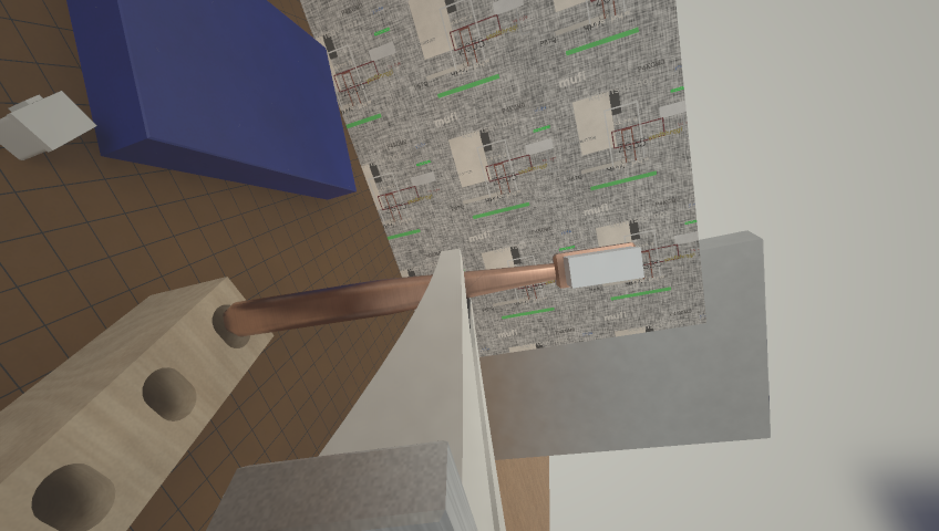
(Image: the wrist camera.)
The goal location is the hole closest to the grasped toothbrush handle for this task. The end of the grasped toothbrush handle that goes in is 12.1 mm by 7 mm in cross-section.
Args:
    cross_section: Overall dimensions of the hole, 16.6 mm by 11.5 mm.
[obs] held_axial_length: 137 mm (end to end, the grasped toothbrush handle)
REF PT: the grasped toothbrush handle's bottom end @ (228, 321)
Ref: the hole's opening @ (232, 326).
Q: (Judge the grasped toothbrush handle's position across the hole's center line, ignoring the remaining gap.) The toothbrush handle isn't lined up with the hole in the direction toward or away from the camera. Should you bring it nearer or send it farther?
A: Farther
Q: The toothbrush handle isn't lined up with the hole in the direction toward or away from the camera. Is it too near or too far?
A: Too near
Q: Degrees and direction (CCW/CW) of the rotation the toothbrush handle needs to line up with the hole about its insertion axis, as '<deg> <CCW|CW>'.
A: 28 CCW
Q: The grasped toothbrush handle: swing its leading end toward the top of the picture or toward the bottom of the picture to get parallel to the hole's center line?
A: Down
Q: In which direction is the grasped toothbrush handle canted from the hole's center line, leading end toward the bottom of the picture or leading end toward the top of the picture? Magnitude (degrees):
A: Up, 3°
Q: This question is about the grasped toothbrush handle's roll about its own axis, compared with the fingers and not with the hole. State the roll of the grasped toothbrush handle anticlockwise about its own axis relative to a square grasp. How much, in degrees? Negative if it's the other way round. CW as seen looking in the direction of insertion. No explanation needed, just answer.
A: -28
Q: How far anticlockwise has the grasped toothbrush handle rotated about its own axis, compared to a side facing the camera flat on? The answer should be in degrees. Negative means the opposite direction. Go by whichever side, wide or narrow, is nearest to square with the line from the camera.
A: 7
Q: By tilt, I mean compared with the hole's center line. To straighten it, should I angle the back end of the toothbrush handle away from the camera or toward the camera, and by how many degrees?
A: Toward the camera, 11 degrees
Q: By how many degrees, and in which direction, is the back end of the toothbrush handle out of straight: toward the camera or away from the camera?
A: 11°, away from the camera
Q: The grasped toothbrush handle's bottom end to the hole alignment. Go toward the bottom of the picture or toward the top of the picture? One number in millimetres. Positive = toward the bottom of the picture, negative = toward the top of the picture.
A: 2.2
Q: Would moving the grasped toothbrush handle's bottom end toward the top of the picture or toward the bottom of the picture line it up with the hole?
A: Down
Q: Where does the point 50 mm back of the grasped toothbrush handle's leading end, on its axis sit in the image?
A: (370, 299)
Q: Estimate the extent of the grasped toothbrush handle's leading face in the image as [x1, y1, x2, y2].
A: [222, 310, 233, 331]
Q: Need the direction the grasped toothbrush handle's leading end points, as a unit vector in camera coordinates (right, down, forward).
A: [-0.99, 0.15, 0.06]
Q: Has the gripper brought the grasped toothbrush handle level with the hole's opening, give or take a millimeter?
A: Yes
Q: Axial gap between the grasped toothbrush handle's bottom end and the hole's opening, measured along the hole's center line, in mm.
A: 0.7 mm
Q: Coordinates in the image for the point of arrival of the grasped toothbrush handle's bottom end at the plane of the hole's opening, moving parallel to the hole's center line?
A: (226, 321)
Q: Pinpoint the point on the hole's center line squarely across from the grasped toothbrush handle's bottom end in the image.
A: (233, 326)
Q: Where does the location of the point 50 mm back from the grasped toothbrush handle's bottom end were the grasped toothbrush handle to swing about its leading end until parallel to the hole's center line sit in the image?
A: (356, 294)
